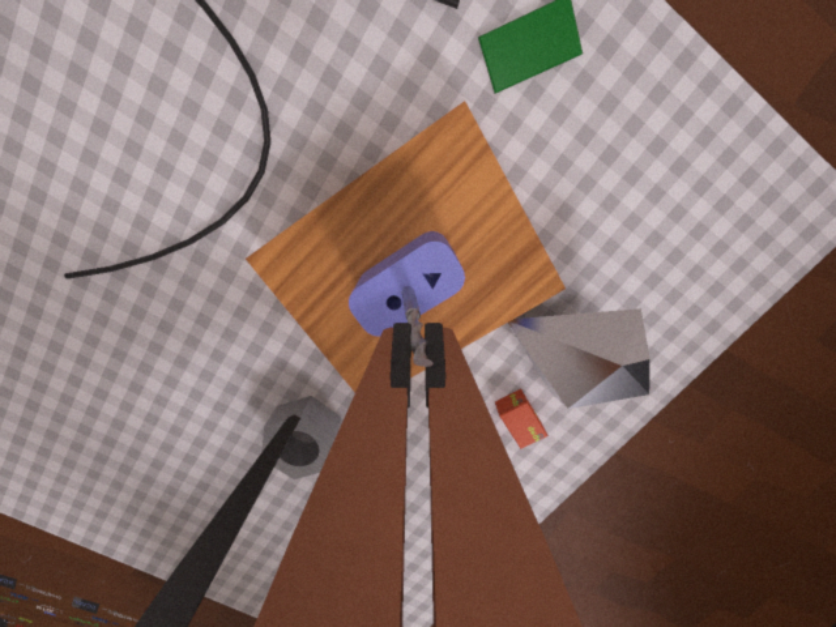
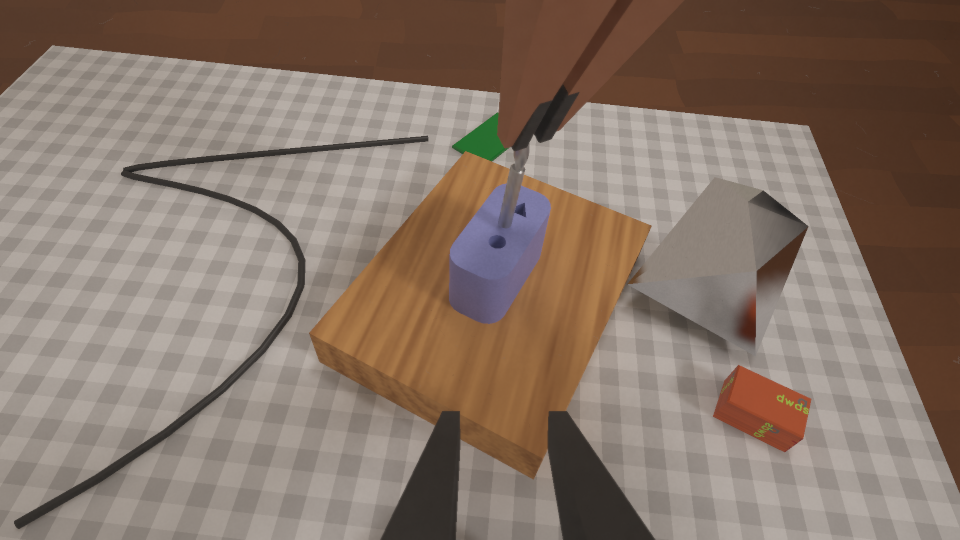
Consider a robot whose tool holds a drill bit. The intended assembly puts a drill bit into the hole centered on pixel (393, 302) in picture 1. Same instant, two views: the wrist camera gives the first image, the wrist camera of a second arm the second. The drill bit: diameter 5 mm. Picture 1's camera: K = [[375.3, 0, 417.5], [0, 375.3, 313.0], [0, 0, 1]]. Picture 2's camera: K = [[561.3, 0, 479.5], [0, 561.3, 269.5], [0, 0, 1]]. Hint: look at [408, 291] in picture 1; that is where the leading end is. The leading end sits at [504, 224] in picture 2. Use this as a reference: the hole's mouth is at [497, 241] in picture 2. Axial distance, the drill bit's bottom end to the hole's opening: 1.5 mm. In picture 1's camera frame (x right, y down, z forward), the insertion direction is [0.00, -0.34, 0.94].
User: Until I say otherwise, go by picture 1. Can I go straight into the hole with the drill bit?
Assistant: No. Tilt the drill bit's rear end 4.9 degrees left, pivoting on its leading end. Move the drill bit 5 mm left and 6 mm to the far side. Then guide it straight in.

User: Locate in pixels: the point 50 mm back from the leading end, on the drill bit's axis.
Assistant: [419, 347]

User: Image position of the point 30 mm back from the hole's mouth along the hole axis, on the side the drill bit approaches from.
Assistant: [388, 332]

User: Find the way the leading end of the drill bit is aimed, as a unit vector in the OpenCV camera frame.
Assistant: [-0.09, -0.35, 0.93]

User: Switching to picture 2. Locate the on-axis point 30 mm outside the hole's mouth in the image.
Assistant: [504, 178]

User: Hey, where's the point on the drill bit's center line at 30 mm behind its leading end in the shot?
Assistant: [520, 158]

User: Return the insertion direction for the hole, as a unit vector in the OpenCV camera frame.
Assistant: [-0.05, 0.61, 0.79]

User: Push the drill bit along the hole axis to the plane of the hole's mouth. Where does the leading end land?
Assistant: [504, 227]

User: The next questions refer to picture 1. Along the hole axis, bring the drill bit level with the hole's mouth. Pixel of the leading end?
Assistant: [408, 290]
